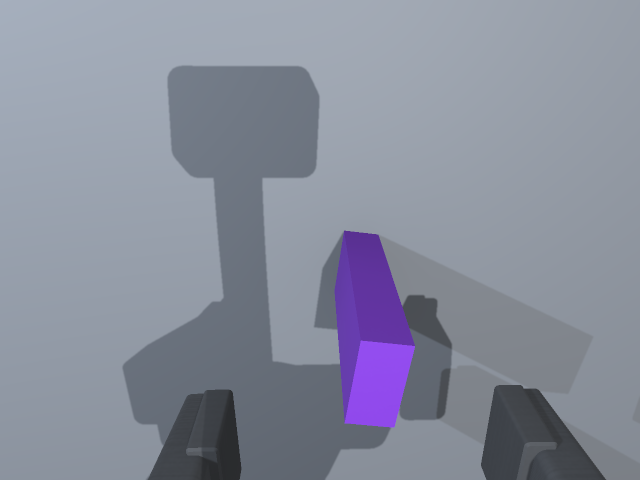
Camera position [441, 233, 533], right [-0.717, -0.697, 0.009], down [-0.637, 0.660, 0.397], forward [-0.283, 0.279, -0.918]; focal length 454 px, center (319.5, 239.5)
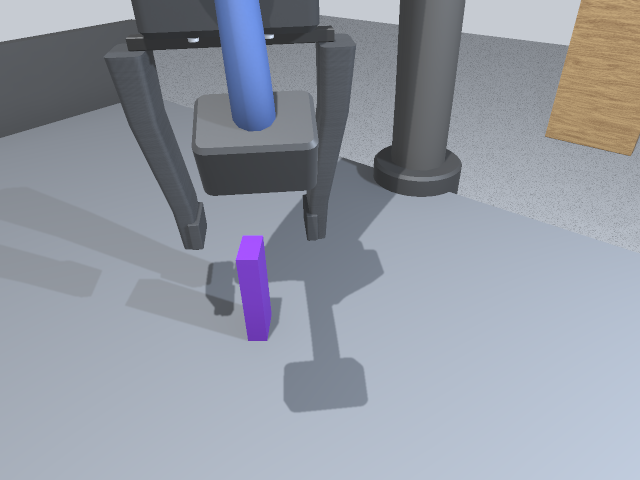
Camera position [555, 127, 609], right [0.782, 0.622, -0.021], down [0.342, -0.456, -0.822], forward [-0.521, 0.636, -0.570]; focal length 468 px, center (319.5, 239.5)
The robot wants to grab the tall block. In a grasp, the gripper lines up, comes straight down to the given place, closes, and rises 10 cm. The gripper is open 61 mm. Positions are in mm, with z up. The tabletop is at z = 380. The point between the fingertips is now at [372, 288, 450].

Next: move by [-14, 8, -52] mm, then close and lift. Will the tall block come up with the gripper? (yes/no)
no
